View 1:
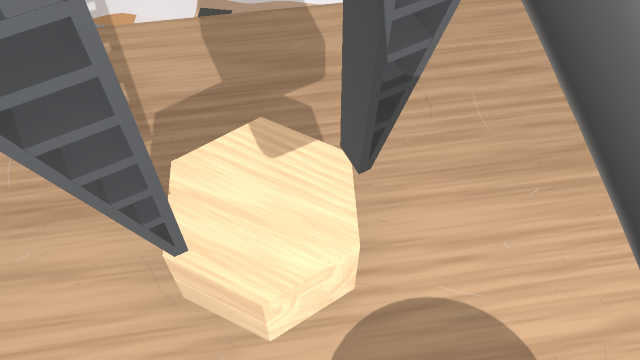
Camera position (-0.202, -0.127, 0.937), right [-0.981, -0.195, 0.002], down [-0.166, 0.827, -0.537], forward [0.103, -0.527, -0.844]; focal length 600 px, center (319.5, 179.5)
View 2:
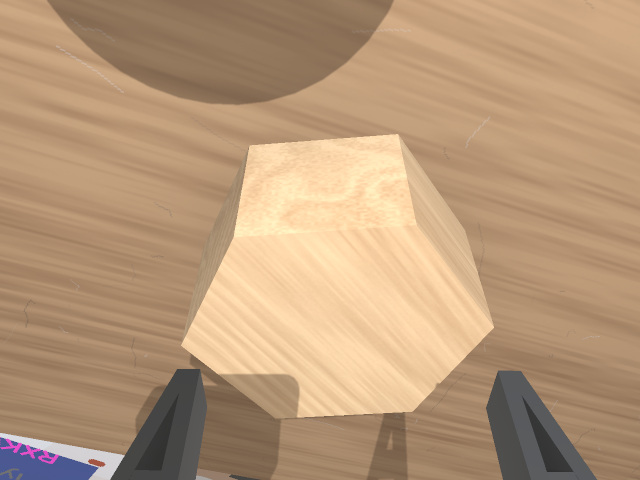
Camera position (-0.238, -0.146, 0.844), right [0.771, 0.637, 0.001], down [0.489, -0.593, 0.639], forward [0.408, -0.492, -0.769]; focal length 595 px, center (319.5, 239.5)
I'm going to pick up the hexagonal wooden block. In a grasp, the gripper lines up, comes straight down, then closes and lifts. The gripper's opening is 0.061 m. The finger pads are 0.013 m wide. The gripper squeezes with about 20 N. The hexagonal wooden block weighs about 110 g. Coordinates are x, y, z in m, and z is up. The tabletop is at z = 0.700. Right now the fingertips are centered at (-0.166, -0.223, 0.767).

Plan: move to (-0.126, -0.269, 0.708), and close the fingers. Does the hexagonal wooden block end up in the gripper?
No.

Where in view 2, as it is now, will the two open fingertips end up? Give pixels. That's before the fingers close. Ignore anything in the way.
(254, 353) and (426, 354)
